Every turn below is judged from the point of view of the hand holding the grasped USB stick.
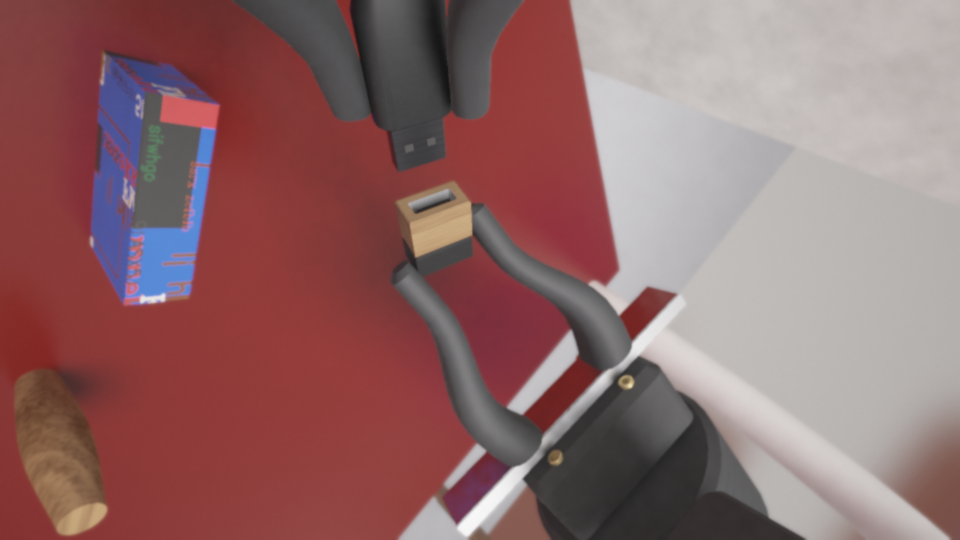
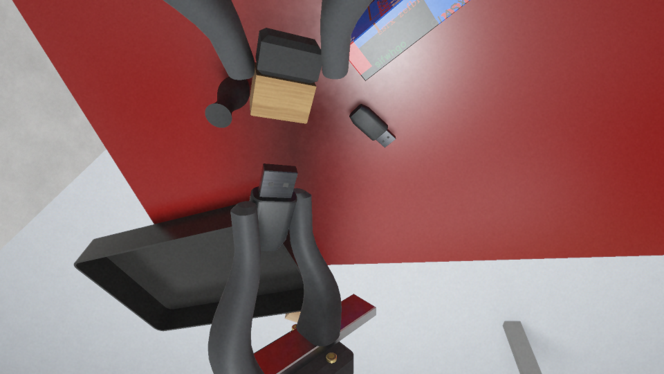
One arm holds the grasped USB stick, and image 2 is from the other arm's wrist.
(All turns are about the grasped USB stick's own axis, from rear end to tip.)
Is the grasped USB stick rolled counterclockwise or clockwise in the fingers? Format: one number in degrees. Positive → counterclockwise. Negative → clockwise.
25.2
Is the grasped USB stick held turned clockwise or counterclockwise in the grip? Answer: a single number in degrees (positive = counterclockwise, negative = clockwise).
25.2
